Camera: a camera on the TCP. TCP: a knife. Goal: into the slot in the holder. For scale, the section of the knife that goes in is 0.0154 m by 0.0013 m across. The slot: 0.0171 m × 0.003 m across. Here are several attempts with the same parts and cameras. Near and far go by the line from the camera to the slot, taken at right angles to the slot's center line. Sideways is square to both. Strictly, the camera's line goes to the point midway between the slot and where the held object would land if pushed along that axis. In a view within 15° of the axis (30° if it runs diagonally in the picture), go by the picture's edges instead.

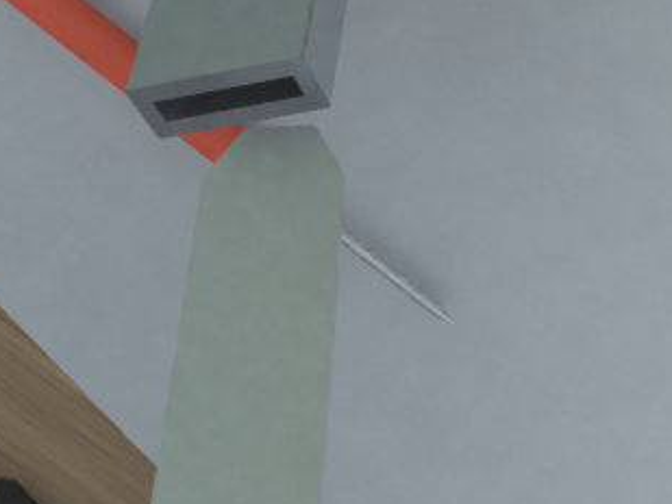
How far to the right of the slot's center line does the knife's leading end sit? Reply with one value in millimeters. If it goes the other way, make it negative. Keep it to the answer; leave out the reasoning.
6.0
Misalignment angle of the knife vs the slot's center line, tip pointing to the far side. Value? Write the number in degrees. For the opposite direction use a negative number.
2

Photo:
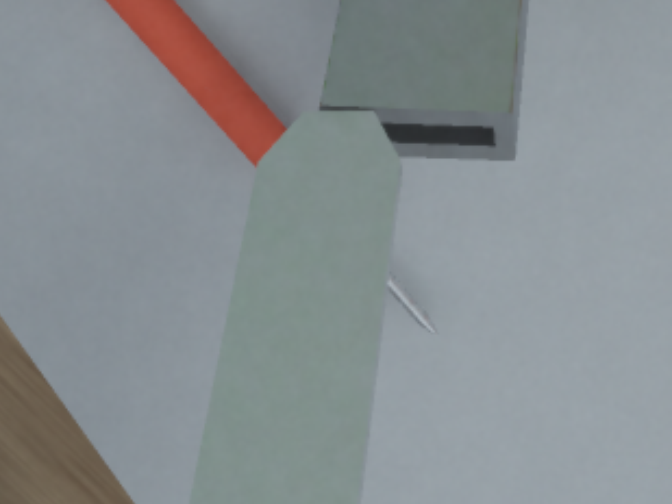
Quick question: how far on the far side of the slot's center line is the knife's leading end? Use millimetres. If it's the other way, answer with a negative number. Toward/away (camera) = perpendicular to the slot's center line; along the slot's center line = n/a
-0.8
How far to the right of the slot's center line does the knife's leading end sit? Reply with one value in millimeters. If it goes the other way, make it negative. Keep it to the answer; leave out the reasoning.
-9.0
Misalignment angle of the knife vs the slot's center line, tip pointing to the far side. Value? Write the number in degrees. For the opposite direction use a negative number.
0

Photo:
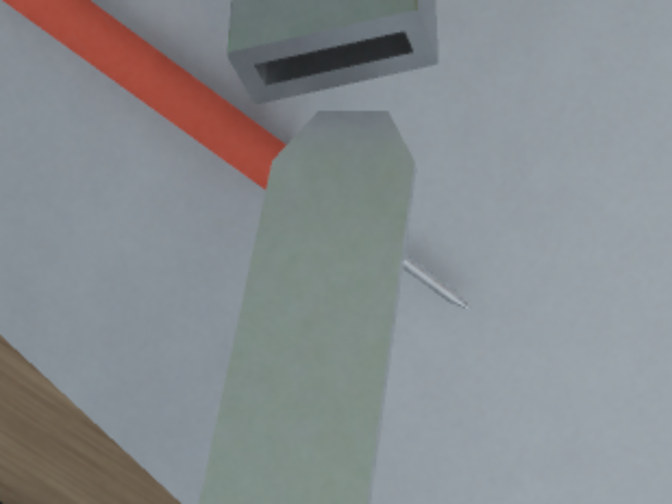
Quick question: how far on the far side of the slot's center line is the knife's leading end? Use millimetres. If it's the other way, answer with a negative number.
4.8
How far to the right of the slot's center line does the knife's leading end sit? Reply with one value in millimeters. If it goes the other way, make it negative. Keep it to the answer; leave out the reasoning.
2.1
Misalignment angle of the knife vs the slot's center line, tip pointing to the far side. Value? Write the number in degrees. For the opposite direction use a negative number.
-2

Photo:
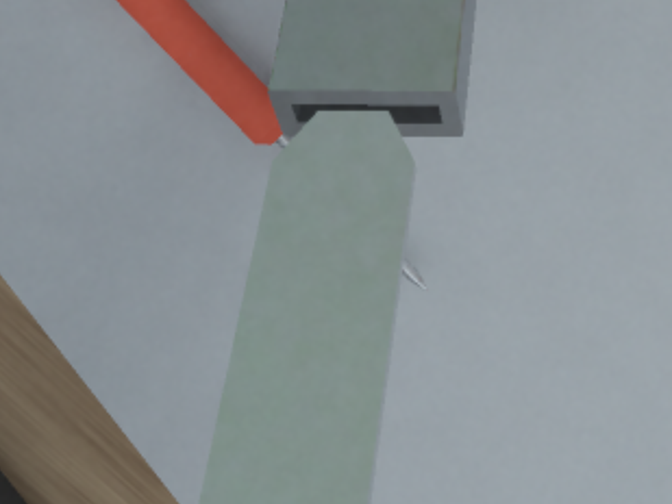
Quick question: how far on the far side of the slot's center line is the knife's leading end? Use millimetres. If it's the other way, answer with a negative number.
-4.9
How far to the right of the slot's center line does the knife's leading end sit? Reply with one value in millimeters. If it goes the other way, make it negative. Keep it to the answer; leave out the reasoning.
-1.5
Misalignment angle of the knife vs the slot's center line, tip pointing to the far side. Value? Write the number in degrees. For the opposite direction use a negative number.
3

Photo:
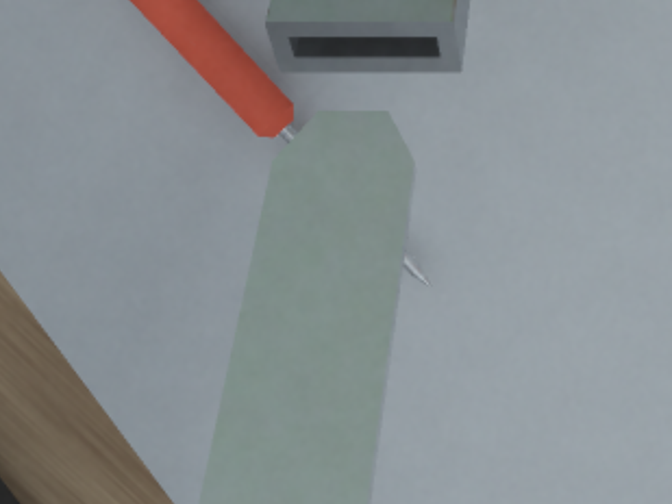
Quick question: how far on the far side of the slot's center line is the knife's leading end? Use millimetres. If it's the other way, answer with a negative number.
0.0
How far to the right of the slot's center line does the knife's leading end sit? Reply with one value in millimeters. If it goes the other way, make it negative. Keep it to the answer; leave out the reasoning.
0.0
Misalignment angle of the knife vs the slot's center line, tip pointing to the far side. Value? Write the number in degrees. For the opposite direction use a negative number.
0

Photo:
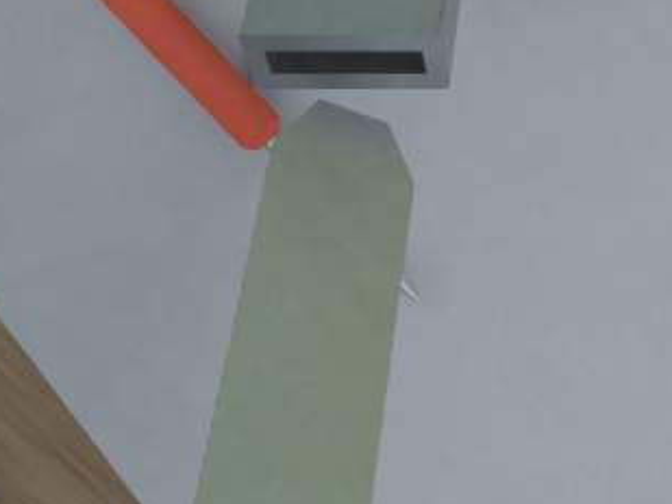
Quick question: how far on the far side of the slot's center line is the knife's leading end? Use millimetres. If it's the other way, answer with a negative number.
5.3
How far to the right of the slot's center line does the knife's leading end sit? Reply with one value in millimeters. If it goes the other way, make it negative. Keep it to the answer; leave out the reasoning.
1.7
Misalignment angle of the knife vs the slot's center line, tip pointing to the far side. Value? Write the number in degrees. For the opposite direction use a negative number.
0
